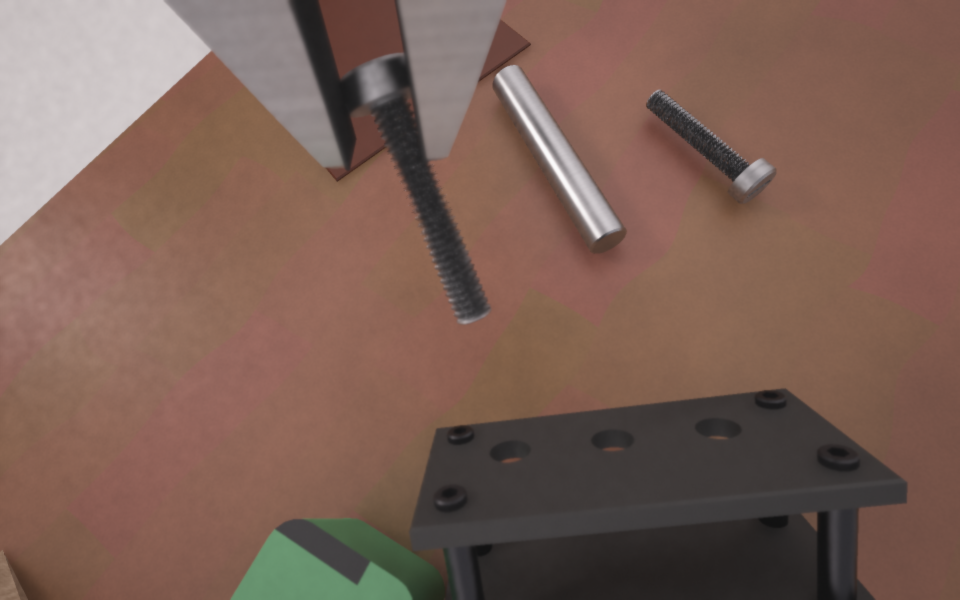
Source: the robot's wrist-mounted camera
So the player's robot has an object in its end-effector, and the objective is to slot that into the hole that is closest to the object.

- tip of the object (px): [474, 316]
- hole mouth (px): [510, 451]
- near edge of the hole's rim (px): [512, 461]
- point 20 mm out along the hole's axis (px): [493, 340]
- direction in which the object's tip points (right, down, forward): [0.36, 0.91, 0.23]
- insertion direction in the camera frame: [0.15, 0.96, 0.23]
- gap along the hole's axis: 25.2 mm
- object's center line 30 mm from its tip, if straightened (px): [443, 116]
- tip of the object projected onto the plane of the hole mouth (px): [497, 461]
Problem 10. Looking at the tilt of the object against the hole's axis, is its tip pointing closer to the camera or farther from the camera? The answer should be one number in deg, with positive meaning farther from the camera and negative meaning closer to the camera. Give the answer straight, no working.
0.1
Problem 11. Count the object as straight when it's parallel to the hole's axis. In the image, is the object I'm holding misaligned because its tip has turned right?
Yes
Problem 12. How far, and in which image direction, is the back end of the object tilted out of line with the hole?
12.8° to the left
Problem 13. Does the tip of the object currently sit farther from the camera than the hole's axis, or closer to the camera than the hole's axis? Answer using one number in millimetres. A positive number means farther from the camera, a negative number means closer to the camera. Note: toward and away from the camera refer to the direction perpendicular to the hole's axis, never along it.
-2.6
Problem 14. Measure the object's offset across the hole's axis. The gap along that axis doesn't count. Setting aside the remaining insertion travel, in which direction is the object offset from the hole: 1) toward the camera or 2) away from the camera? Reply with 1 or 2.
1
